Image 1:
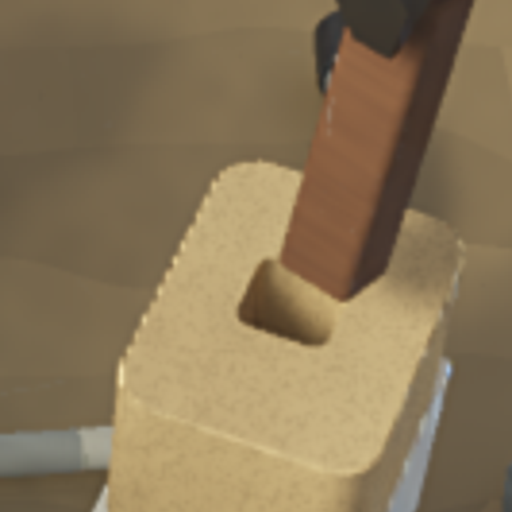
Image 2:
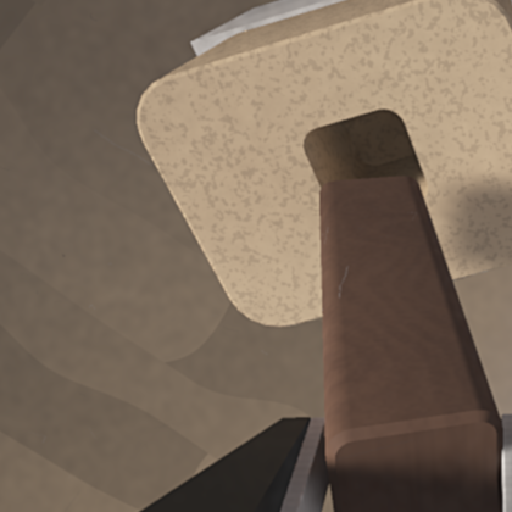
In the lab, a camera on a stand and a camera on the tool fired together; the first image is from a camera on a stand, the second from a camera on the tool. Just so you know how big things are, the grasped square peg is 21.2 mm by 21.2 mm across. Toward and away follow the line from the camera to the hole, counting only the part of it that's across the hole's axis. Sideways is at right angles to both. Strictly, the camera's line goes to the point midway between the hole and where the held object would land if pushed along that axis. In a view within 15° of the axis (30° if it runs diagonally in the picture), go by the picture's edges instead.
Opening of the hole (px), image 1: (293, 301)
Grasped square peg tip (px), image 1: (331, 267)
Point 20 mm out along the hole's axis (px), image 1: (302, 246)
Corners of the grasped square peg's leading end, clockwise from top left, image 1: (277, 263), (321, 231), (385, 270), (342, 304)
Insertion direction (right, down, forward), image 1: [-0.12, 0.65, 0.75]
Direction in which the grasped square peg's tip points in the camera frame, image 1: [-0.23, 0.75, 0.61]
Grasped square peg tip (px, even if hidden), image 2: (373, 222)
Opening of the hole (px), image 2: (366, 167)
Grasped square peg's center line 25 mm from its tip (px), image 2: (382, 273)
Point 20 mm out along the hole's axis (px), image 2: (352, 199)
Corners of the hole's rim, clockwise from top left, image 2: (296, 133), (397, 103), (433, 199), (338, 227)
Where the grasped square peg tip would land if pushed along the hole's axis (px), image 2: (382, 196)
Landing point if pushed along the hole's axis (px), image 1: (324, 309)
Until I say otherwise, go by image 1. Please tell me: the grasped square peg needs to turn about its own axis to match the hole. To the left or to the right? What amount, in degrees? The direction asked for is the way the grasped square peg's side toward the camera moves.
Right, 17°
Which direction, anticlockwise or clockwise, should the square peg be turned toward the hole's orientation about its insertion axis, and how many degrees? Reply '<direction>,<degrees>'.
anticlockwise,17
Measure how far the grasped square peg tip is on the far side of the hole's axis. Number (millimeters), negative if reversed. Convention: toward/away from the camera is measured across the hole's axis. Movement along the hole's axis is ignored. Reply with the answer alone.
-0.8
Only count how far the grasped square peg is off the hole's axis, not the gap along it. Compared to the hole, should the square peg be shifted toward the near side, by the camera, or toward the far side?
Toward the far side, 0.8 mm.
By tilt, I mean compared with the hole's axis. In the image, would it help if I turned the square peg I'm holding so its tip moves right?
Yes
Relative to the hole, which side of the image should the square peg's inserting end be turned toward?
Right
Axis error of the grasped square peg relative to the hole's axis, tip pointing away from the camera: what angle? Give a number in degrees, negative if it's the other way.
-10
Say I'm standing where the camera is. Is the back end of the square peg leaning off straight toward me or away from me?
Away
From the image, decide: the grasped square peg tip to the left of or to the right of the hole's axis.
Right
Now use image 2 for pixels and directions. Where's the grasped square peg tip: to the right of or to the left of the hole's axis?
Right
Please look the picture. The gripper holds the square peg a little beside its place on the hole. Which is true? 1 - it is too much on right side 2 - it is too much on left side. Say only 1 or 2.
1
